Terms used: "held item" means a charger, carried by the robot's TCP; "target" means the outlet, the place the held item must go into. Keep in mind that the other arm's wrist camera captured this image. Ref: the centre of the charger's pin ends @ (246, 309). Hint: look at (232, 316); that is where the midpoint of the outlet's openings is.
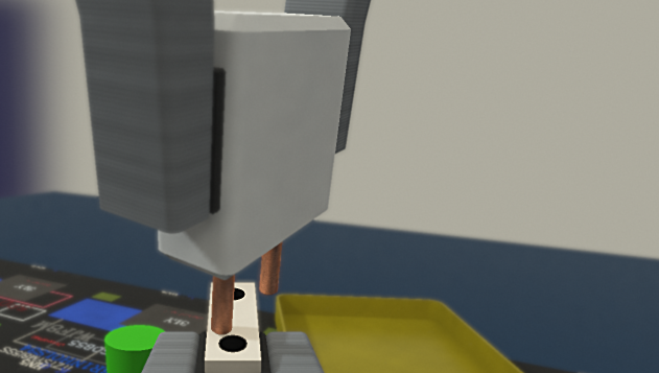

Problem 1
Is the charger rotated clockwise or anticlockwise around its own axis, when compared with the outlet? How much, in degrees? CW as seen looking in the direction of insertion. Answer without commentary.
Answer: Clockwise, 34.1°

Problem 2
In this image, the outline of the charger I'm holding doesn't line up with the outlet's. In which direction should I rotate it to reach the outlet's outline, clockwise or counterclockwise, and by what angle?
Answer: Counterclockwise, 34.1°.

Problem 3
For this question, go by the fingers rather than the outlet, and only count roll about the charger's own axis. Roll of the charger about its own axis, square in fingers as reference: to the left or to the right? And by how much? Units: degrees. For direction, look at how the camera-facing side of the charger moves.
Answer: 0.0°

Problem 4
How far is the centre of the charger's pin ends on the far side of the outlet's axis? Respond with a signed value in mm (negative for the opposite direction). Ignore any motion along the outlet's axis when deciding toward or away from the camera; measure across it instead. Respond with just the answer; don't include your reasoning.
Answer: 2.4

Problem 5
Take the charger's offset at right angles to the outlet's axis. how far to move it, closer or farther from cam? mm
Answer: closer, 2.4 mm

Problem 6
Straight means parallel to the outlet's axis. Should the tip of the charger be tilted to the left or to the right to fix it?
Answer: The tip should be tilted to the right.

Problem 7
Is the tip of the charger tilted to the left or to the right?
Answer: The tip is tilted to the left.

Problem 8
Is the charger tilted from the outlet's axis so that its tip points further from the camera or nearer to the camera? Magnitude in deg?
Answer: Further, 1.2°

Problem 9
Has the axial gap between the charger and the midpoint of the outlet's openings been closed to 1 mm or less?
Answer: Yes

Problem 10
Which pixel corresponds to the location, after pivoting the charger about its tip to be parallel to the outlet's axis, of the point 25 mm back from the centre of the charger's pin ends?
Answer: (247, 202)

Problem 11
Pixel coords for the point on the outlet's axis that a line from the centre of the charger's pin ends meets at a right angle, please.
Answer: (232, 315)
